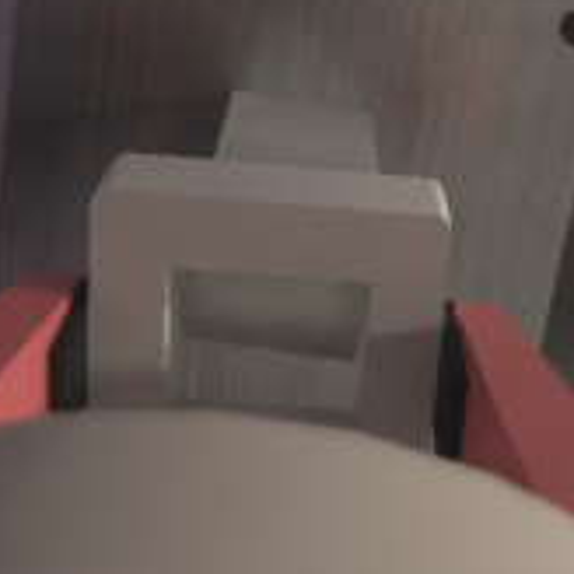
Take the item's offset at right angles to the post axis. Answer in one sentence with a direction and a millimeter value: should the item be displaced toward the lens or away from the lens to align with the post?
It should be displaced 4 mm toward the lens.
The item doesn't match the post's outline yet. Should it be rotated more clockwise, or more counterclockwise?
It should be rotated more clockwise.
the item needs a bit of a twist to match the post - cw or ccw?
cw
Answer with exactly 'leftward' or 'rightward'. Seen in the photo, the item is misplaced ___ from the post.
leftward
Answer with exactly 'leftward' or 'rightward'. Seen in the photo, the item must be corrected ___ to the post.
rightward
